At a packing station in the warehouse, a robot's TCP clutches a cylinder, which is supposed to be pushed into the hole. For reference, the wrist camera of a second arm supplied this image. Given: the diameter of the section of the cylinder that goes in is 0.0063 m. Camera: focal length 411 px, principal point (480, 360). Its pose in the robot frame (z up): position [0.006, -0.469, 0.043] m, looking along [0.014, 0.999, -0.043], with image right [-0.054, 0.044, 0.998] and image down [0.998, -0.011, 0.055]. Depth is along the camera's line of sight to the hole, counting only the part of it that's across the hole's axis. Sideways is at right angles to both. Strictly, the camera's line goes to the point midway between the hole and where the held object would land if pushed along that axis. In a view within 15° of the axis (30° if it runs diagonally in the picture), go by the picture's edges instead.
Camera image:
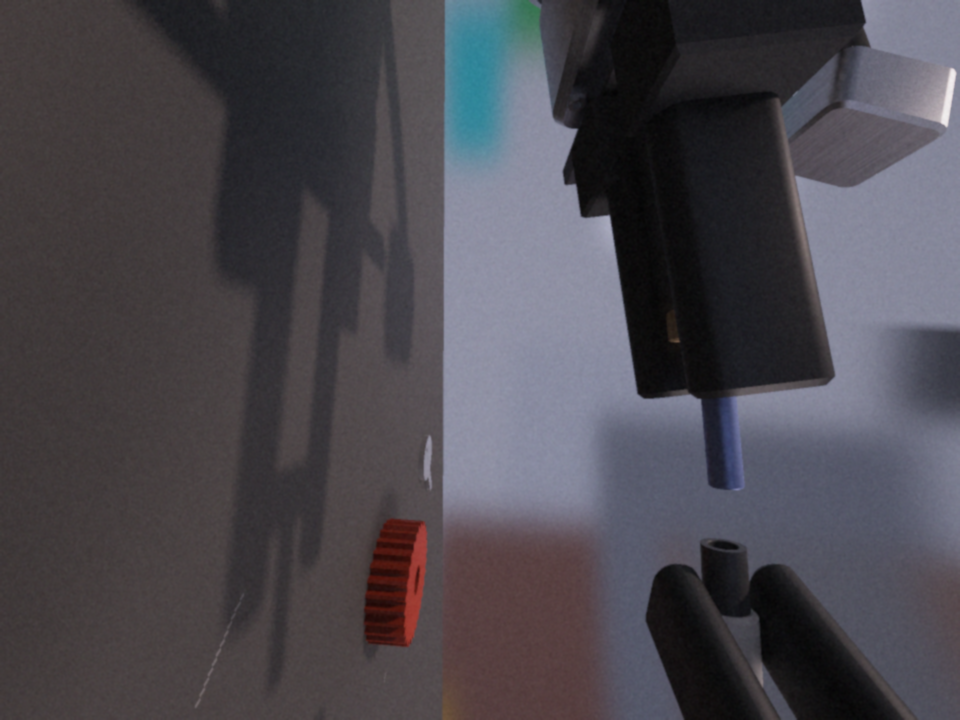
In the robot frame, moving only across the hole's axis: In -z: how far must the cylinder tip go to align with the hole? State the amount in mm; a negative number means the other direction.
-10.2
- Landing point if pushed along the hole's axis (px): (731, 583)
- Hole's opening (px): (722, 544)
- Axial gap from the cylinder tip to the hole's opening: 18.5 mm
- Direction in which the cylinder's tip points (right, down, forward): [0.05, 1.00, -0.06]
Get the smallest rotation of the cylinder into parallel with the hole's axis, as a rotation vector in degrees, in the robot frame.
[0, 3, -2]
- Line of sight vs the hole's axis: 74°
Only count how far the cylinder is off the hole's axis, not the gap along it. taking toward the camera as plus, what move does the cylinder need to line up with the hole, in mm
-24.2 mm
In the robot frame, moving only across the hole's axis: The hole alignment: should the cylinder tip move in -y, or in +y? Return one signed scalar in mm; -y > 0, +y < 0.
-21.9
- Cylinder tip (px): (726, 486)
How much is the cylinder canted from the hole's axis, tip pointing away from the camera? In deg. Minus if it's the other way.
3
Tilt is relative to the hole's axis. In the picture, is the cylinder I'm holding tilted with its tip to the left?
No
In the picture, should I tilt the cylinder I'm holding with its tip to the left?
Yes
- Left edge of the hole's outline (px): (707, 542)
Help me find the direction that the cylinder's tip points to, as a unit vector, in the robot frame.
[0.99, -0.07, 0.11]
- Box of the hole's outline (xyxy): [707, 540, 738, 549]
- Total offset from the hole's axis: 24.2 mm
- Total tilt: 4°
